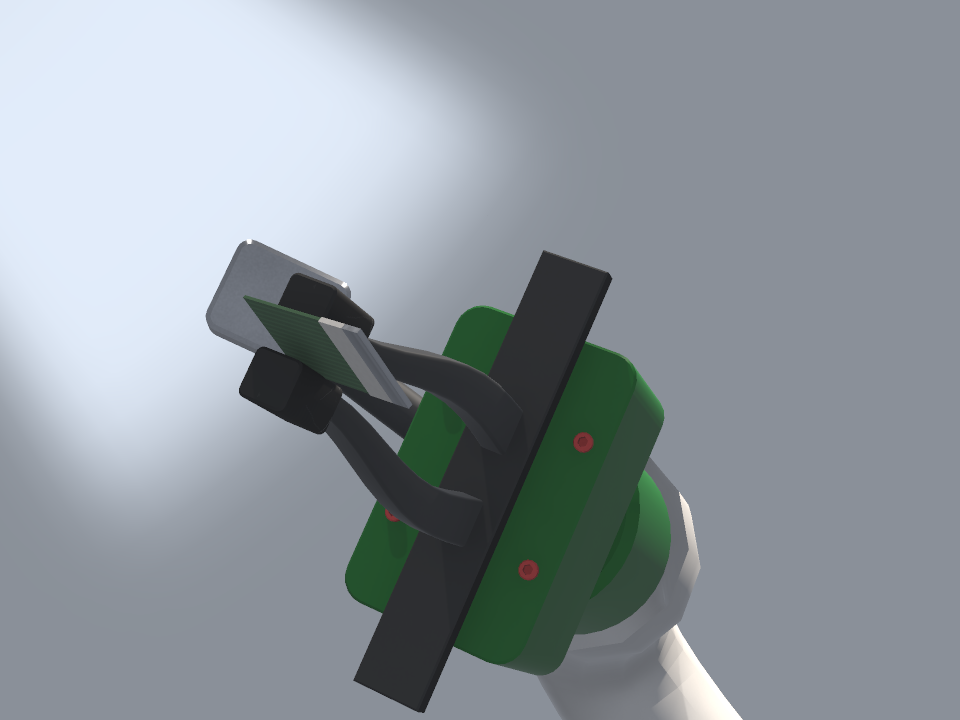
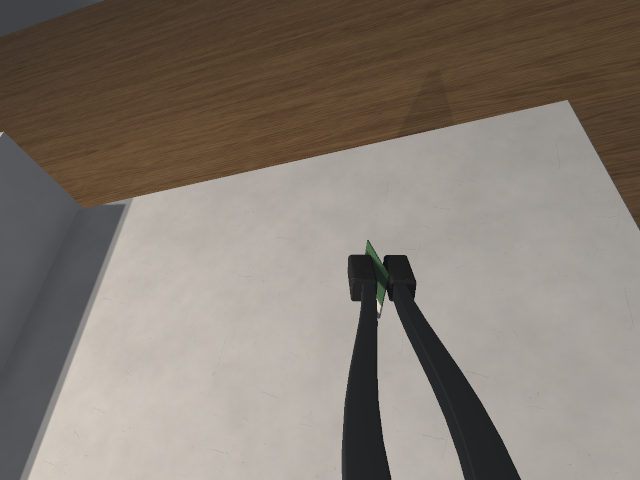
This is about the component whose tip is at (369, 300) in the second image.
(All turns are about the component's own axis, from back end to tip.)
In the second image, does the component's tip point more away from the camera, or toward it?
away

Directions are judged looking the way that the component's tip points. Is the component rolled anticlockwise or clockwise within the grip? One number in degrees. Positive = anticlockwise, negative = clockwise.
21
